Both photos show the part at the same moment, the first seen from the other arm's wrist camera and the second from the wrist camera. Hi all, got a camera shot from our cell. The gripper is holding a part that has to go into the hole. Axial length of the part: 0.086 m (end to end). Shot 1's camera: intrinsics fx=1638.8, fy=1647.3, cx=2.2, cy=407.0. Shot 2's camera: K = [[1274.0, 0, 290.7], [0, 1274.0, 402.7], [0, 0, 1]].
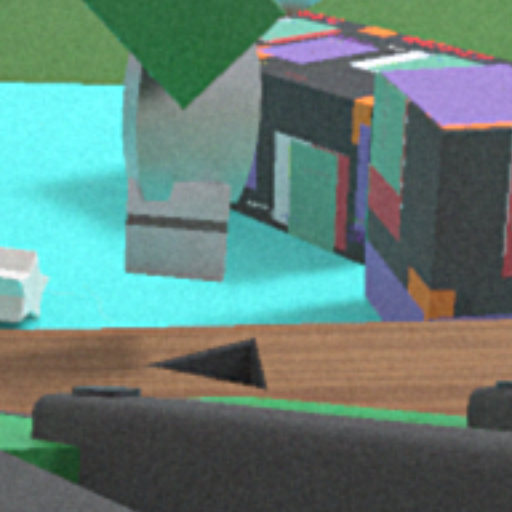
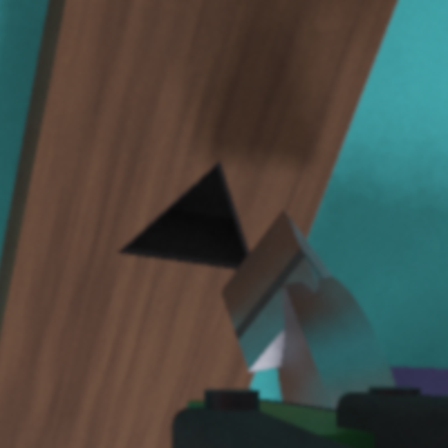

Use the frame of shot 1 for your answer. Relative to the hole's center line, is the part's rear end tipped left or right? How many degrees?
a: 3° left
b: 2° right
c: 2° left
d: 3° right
d
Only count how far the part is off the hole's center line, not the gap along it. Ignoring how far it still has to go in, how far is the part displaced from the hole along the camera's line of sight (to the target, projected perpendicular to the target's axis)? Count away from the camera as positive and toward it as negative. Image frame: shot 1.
+8 mm
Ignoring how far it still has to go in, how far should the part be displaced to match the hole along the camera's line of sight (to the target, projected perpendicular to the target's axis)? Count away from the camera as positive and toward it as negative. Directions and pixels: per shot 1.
-8 mm
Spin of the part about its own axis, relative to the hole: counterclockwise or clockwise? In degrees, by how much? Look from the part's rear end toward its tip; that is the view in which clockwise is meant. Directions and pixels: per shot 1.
14° counterclockwise
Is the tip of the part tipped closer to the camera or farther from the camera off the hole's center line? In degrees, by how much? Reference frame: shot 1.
10° closer
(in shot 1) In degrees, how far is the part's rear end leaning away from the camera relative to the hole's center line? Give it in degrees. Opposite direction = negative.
10
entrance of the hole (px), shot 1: (222,363)
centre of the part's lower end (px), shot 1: (179,273)
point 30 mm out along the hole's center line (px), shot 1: (225,174)
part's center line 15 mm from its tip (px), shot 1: (186,176)
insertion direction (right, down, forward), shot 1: [0.04, 0.91, 0.41]
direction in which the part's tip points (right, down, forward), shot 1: [-0.04, 0.97, 0.26]
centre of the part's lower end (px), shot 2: (278,257)
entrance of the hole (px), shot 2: (198,230)
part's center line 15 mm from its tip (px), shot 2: (311,339)
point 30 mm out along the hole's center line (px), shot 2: (222,378)
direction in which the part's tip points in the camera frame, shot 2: [-0.29, -0.76, 0.58]
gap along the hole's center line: 12 mm
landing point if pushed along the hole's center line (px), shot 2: (265,203)
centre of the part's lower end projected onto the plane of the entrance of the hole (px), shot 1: (179,344)
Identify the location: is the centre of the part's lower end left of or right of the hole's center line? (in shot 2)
right
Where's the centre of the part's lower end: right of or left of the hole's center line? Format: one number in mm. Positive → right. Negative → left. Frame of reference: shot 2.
10
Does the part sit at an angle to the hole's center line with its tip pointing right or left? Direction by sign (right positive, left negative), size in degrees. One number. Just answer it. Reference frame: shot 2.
-7
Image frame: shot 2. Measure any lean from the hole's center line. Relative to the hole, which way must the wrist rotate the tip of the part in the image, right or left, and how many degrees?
Right, 7 degrees
